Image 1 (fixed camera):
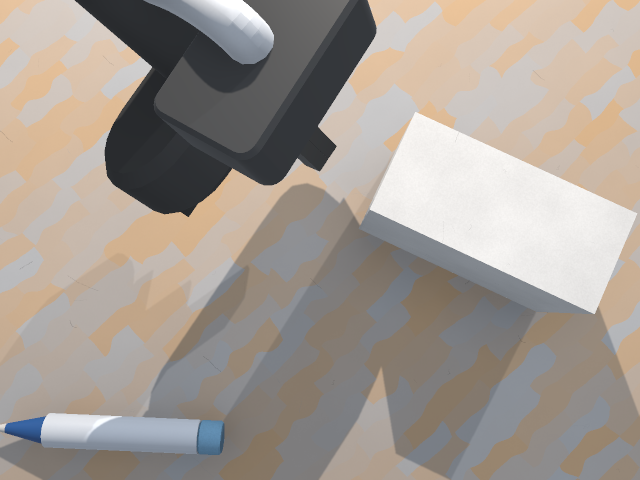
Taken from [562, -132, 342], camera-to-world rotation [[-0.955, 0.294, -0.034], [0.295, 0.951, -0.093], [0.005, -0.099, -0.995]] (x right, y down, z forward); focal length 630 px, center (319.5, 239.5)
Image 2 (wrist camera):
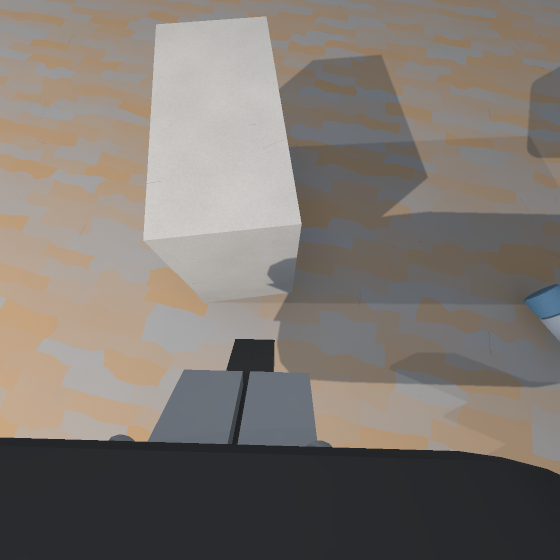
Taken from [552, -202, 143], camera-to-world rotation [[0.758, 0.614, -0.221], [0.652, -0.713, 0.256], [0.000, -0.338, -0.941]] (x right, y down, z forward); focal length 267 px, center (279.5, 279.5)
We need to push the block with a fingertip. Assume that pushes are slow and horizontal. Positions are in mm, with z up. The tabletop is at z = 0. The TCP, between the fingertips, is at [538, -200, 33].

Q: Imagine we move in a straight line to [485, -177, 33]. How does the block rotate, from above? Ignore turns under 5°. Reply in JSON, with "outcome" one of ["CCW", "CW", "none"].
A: {"outcome": "CW"}

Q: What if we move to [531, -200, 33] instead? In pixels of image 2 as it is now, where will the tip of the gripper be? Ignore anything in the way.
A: [244, 338]

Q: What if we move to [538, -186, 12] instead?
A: [279, 330]

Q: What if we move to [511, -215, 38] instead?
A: [180, 331]

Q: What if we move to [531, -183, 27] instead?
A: [271, 309]
